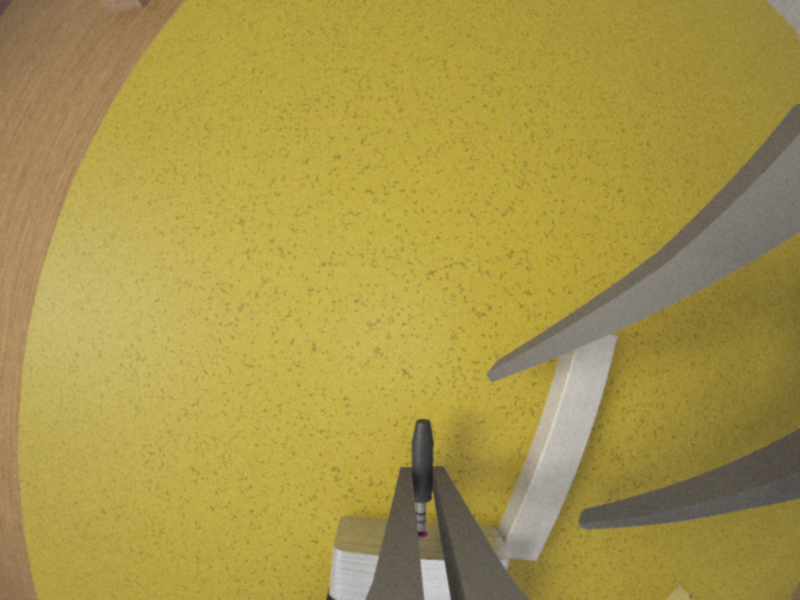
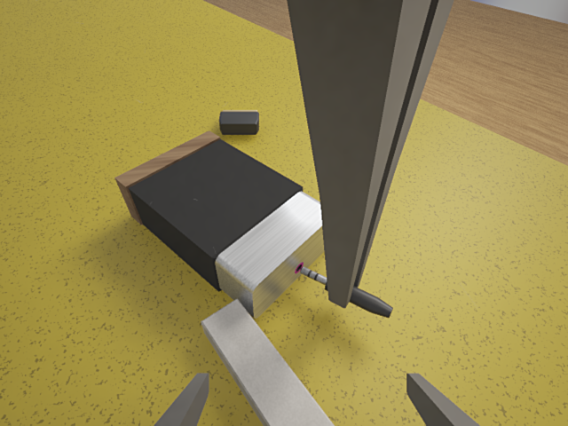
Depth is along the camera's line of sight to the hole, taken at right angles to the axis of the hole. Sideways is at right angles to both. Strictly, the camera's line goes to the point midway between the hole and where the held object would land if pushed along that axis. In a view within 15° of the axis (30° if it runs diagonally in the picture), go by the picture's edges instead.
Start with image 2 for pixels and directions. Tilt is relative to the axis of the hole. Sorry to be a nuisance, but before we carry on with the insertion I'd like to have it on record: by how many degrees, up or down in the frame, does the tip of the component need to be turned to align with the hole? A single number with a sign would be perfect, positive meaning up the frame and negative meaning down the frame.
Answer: +9°

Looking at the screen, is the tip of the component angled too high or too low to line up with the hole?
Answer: Too low
